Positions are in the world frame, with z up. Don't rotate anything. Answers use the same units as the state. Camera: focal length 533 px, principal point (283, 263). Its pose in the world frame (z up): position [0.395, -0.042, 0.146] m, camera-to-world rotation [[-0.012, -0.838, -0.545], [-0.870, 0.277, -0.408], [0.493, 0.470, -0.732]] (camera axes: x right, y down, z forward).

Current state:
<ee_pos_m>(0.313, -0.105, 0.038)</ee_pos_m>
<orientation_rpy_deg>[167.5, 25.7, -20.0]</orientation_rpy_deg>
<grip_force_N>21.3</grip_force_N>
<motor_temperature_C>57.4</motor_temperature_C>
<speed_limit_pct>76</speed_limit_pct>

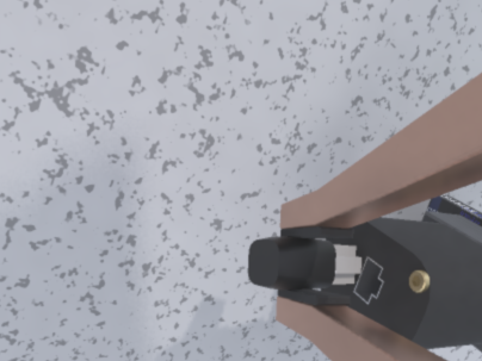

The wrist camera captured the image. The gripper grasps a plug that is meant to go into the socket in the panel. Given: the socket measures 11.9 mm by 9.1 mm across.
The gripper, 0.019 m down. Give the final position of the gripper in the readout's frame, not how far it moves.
(0.313, -0.105, 0.019)

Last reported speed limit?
76%

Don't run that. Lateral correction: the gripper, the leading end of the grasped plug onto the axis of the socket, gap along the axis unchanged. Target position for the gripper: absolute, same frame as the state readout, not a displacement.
(0.313, -0.105, 0.047)
